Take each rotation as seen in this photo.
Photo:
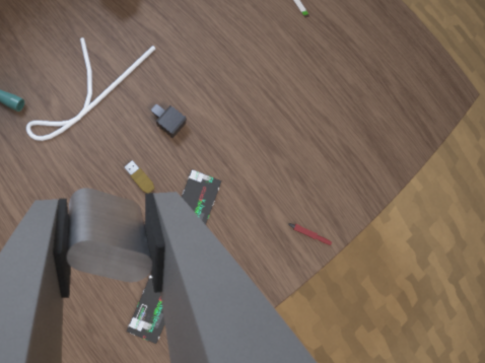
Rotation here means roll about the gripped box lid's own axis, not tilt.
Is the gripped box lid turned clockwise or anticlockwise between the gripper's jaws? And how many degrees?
clockwise, 24°
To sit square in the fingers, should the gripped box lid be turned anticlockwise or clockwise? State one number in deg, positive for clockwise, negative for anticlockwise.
-24
